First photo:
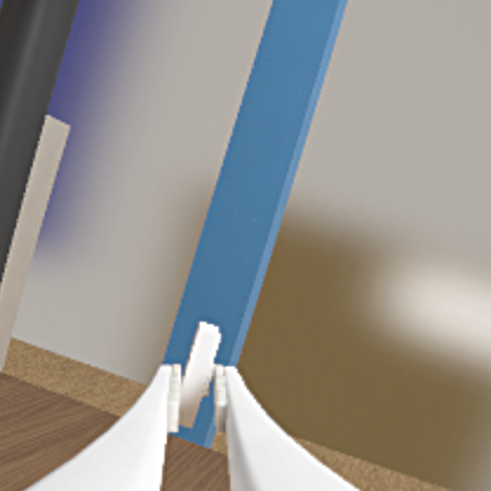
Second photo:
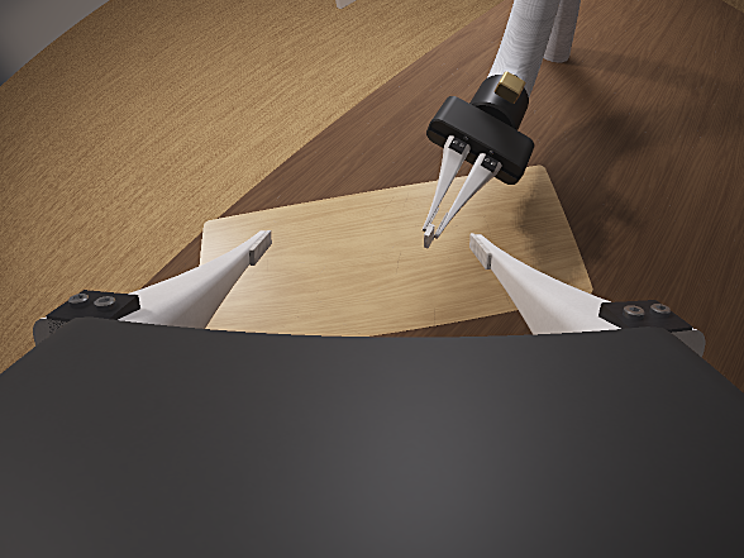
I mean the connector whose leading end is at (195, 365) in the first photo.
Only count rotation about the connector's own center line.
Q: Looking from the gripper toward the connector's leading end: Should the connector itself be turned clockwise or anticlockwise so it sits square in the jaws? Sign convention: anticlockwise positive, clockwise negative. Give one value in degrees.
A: 16
